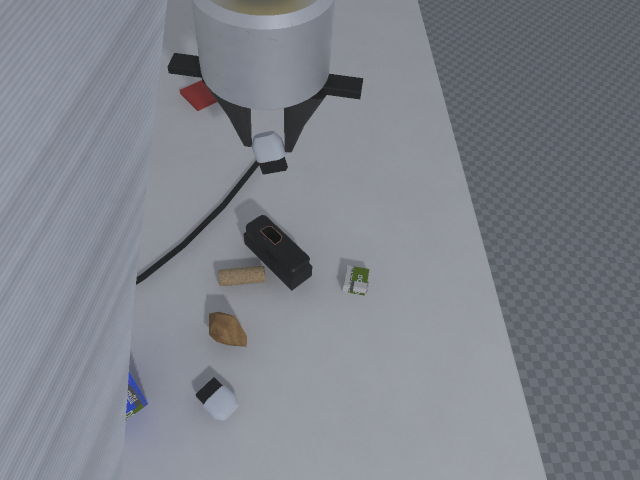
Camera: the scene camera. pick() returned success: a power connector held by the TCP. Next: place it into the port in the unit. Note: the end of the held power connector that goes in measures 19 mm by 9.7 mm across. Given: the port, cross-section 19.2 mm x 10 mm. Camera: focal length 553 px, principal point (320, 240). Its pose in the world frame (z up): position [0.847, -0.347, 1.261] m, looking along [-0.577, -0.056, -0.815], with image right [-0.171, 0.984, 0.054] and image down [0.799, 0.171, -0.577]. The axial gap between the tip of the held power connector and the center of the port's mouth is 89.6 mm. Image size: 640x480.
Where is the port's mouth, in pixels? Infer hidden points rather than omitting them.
(272, 234)
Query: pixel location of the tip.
(276, 169)
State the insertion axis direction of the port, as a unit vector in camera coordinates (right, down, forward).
[-0.05, 0.58, 0.82]
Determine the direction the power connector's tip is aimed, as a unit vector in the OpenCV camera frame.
[0.27, 0.82, 0.51]
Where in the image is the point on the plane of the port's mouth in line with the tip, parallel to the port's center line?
(277, 239)
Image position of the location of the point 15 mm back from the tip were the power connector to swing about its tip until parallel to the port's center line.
(275, 155)
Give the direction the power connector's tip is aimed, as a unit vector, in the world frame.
[0.32, 0.38, -0.87]
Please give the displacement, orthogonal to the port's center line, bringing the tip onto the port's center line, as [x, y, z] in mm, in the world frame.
[-4.1, -5.3, 0.0]
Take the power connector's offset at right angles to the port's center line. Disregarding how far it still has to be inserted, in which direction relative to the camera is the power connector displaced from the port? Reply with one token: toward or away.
toward
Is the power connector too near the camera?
Yes
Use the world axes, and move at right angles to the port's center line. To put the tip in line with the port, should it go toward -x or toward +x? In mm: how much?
4 mm -x
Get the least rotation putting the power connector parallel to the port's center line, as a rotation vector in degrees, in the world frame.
[-22, 19, 0]
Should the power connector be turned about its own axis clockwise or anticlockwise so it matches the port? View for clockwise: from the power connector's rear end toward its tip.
clockwise
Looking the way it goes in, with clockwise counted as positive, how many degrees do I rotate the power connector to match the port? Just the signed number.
+39.3
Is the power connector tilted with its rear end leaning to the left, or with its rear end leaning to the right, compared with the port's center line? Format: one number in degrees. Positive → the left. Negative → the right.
16.9
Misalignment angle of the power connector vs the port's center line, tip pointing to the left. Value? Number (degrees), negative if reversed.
-16.9
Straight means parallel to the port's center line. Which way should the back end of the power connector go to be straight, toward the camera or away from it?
Toward the camera, by 24.5°.
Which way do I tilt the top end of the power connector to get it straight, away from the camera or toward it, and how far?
Toward the camera, 24.5 degrees
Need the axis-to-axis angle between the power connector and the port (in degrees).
29.4
